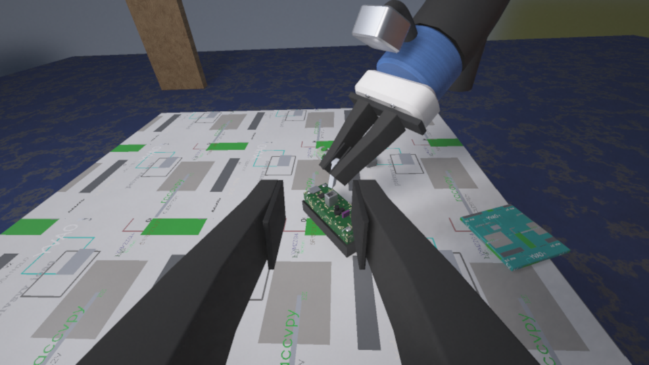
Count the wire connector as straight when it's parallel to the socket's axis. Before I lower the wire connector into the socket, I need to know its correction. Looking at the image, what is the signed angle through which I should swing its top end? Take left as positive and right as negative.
11°
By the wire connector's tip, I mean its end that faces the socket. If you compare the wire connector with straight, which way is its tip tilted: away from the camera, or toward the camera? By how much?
Toward the camera, 5 degrees
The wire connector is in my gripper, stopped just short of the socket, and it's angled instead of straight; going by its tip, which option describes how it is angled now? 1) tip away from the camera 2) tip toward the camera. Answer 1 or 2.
2
